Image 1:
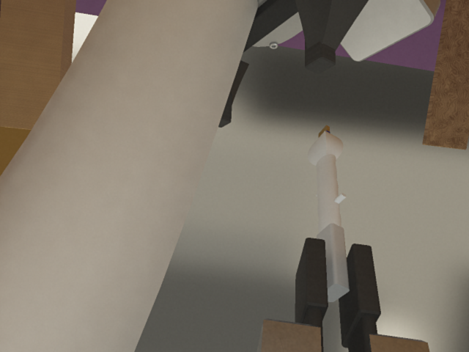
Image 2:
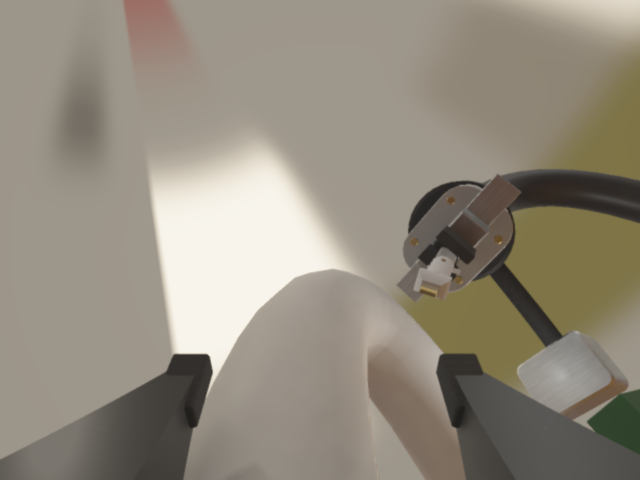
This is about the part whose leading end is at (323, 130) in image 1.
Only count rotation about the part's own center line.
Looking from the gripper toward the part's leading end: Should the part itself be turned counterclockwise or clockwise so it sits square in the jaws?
Counterclockwise
